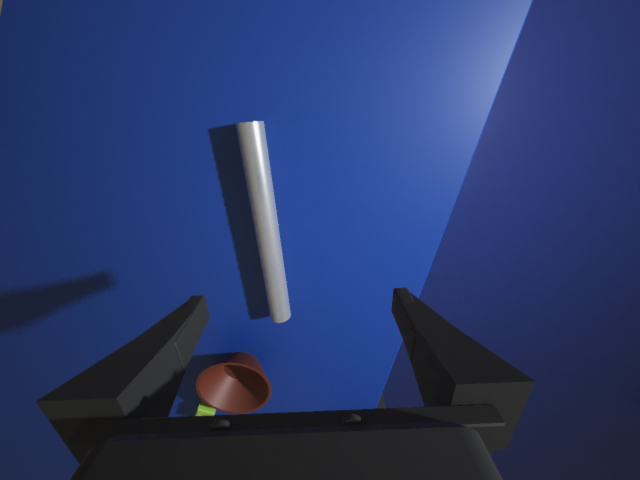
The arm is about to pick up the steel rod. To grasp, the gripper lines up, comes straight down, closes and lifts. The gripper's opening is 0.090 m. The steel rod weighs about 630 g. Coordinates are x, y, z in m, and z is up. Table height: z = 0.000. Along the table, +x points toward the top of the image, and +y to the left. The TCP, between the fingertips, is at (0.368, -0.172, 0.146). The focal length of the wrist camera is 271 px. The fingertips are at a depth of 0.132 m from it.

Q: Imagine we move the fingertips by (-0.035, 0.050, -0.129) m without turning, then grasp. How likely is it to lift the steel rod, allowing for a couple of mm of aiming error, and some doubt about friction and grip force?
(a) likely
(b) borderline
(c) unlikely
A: c

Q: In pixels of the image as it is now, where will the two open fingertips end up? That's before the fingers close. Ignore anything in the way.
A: (209, 251) and (302, 248)

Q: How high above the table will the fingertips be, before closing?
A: 0.017 m

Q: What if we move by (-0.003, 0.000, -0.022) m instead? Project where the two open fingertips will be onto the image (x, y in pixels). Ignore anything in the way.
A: (222, 285) and (381, 279)

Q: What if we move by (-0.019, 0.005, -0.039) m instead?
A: (225, 292) and (364, 286)

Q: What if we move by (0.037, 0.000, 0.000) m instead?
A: (193, 238) and (401, 230)

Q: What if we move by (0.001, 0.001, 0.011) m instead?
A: (196, 321) and (396, 313)

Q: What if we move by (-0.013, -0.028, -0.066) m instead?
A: (281, 263) and (403, 258)

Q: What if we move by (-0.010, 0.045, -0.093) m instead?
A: (194, 244) and (305, 240)

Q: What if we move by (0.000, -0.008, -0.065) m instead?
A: (252, 248) and (379, 243)

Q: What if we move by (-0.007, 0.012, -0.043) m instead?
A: (214, 273) and (354, 268)
